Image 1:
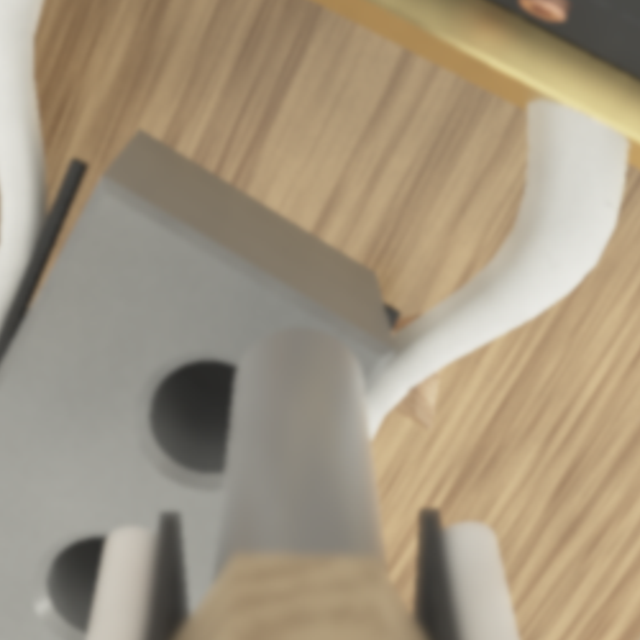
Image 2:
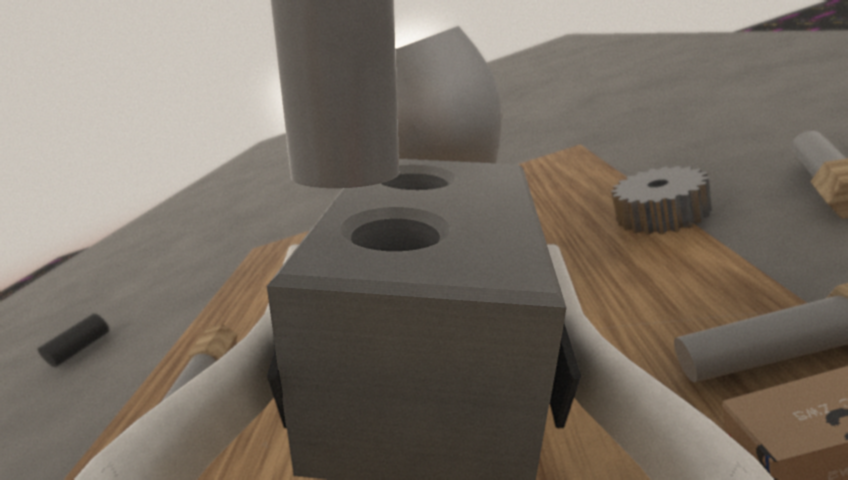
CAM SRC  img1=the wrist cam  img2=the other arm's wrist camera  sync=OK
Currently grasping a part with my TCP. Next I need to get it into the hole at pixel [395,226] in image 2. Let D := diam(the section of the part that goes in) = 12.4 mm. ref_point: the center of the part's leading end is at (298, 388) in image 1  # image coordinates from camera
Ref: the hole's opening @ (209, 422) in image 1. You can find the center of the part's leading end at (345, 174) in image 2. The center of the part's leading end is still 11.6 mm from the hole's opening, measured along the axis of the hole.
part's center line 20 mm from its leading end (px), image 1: (300, 487)
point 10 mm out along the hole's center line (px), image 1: (202, 458)
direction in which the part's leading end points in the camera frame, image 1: [0.02, -0.48, 0.88]
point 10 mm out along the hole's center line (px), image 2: (395, 161)
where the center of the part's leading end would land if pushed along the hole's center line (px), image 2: (350, 262)
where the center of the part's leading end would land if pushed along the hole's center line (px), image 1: (298, 350)
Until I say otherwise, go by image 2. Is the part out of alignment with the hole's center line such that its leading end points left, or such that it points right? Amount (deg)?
1 deg right
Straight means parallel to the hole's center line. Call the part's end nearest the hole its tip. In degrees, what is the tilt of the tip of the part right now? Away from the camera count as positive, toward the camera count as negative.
-4°
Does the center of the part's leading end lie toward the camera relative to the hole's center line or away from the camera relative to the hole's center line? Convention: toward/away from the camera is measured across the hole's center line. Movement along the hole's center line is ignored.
toward
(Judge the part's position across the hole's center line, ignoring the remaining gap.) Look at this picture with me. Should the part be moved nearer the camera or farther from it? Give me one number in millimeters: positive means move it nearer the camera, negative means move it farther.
-10.8 mm
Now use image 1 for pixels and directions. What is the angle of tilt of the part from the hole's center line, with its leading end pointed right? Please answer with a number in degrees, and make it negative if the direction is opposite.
0
